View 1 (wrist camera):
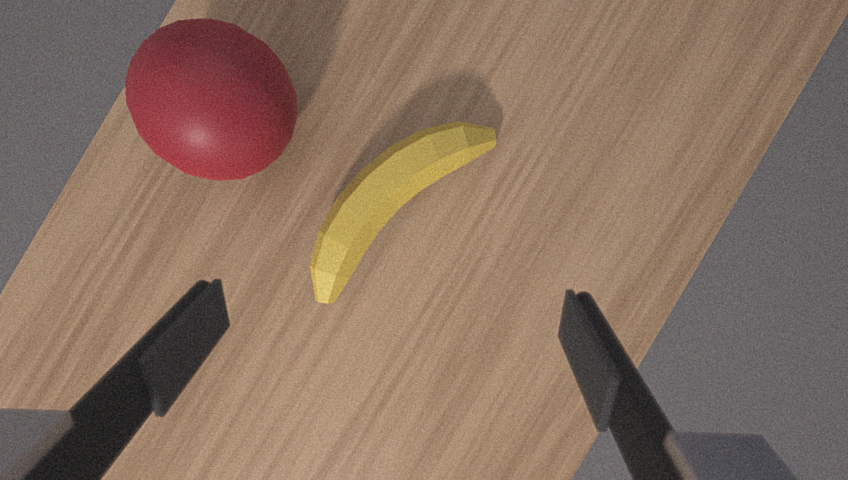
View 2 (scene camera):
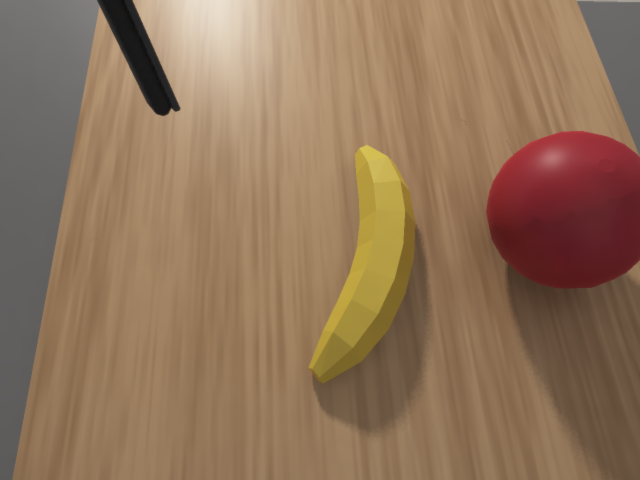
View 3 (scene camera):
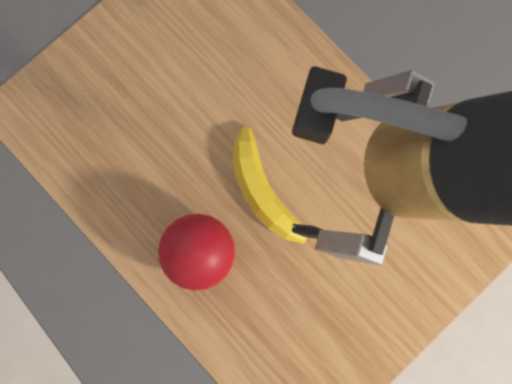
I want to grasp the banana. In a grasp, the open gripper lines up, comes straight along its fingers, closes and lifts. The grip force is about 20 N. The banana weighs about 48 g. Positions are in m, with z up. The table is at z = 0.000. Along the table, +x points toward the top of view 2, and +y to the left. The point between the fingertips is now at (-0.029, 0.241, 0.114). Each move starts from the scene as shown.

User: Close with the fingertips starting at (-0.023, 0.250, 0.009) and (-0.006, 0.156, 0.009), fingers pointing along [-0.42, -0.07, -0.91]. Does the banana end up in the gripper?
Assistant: Yes.

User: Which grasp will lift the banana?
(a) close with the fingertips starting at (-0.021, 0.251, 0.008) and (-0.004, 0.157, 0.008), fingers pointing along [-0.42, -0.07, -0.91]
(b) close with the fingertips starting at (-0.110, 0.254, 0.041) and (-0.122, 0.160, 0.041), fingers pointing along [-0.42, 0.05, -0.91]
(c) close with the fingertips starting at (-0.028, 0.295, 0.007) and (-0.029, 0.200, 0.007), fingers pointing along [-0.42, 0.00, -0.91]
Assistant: (a)

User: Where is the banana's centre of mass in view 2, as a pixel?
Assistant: (375, 251)

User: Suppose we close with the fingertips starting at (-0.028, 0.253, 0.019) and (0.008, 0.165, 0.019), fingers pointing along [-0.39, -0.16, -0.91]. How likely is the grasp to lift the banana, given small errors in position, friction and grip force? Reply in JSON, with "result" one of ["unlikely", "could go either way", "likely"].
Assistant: {"result": "unlikely"}

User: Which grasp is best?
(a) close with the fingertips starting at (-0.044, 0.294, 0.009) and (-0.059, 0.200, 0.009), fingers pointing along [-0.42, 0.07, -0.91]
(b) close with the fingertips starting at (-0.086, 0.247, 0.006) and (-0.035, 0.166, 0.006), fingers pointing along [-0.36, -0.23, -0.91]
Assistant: (b)

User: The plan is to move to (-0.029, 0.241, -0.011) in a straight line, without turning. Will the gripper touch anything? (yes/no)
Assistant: yes
